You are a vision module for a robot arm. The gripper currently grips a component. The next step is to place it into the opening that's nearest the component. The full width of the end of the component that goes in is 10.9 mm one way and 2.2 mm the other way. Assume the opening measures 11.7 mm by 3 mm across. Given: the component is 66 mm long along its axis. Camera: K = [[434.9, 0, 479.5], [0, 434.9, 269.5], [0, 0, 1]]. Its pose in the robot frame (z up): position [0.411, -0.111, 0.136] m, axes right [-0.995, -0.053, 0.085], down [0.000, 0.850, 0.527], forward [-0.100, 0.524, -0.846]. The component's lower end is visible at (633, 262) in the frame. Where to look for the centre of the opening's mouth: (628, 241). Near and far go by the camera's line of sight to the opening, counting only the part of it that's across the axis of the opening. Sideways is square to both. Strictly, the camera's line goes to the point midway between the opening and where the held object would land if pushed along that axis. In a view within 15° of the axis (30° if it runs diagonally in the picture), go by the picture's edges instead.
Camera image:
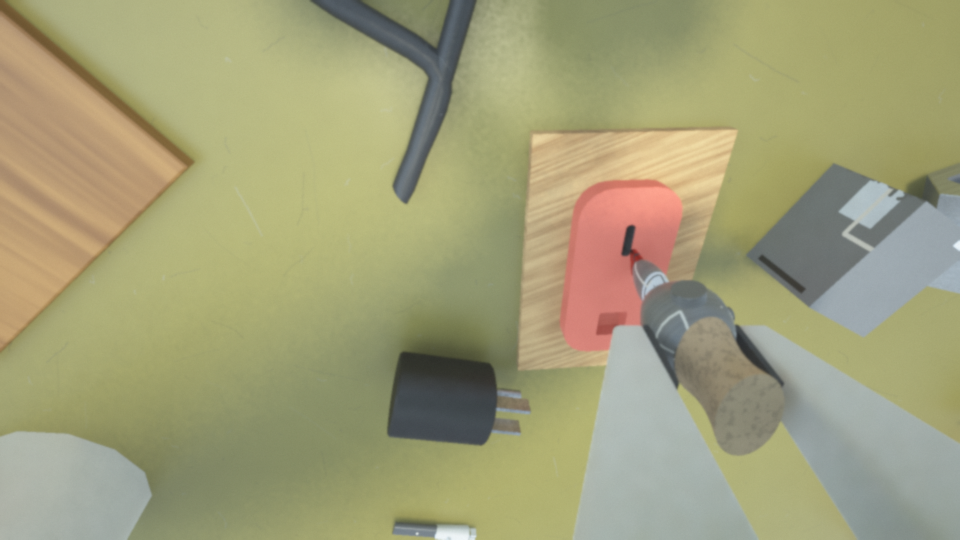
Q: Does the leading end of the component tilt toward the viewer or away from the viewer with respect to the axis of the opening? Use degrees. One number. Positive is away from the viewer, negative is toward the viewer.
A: 2.0
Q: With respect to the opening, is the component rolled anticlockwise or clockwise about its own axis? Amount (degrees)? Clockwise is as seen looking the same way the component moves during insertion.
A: Anticlockwise, 12.8°
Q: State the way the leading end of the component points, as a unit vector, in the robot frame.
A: [-0.03, 0.02, -1.00]
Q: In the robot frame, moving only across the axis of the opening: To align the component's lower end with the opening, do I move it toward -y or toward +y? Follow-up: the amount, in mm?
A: -y, 7 mm
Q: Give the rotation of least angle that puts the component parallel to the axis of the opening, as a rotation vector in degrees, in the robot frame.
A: [-1, -2, 0]
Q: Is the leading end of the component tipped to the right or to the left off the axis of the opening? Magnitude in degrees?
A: Right, 0.2°
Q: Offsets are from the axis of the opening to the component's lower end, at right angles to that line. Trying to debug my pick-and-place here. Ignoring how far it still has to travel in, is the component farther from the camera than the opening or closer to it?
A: Farther
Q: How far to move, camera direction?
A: 7 mm toward the camera.
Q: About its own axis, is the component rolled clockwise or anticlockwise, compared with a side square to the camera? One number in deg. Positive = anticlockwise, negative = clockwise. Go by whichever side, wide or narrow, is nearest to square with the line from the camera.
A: -26.5
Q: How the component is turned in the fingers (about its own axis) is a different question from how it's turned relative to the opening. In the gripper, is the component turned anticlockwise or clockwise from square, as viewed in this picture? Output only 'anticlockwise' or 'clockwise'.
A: anticlockwise
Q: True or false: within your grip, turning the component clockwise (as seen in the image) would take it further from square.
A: False
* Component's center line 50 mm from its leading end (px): (708, 363)
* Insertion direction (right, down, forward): [-0.08, -0.53, 0.85]
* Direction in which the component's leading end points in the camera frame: [-0.06, -0.51, 0.86]
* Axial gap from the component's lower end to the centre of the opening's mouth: 2 mm
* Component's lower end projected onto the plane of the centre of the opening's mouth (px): (631, 259)
